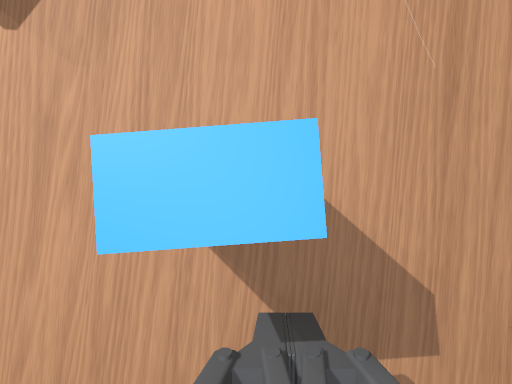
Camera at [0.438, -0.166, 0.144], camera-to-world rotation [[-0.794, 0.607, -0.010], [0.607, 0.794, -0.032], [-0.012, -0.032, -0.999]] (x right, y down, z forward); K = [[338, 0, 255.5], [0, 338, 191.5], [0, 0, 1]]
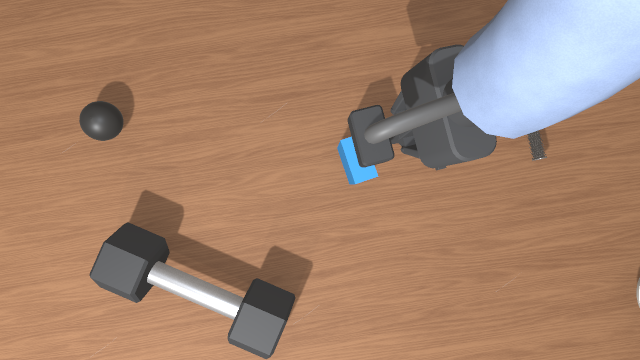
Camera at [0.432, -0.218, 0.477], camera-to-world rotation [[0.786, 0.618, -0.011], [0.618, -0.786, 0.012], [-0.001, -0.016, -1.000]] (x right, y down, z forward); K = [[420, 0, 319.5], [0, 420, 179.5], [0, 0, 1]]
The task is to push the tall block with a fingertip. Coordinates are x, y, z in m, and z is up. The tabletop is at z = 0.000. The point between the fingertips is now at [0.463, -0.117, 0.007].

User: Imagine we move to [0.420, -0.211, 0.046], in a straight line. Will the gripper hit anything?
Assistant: Yes
